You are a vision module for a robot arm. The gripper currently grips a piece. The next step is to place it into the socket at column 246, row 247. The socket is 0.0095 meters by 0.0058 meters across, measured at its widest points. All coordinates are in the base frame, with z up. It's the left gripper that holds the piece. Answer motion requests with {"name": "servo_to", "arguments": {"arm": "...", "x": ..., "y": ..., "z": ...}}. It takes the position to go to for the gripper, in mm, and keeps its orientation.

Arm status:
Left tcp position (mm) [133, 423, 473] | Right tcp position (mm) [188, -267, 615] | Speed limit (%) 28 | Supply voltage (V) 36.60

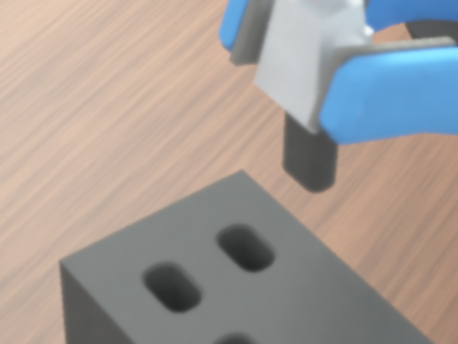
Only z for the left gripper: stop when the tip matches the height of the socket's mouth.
{"name": "servo_to", "arguments": {"arm": "left", "x": 133, "y": 423, "z": 463}}
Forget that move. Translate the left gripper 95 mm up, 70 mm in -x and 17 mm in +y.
{"name": "servo_to", "arguments": {"arm": "left", "x": 63, "y": 440, "z": 568}}
